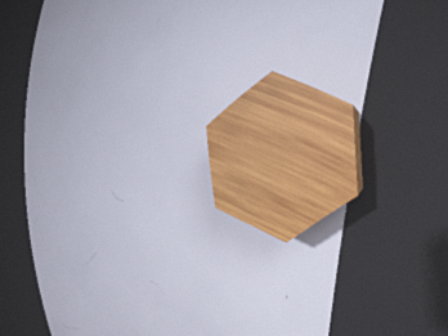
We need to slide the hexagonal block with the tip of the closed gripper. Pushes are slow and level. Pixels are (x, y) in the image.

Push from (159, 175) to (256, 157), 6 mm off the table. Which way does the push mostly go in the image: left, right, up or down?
right

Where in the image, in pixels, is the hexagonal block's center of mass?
(286, 156)

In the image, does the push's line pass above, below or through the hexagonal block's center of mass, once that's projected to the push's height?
Through it

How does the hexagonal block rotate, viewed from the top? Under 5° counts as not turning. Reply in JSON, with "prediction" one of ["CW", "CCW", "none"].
{"prediction": "none"}
